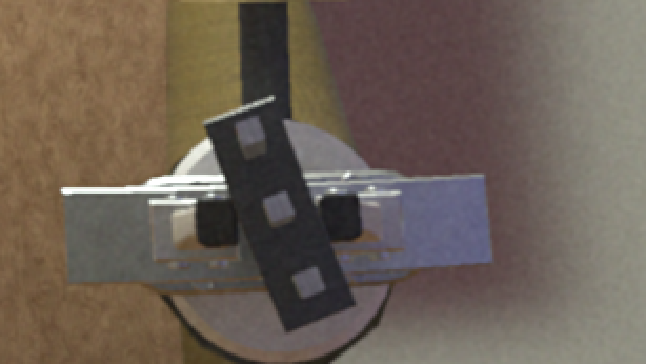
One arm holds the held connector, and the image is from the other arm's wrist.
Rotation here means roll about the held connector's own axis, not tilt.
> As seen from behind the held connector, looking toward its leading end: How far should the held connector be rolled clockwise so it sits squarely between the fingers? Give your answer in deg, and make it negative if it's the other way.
-17.9
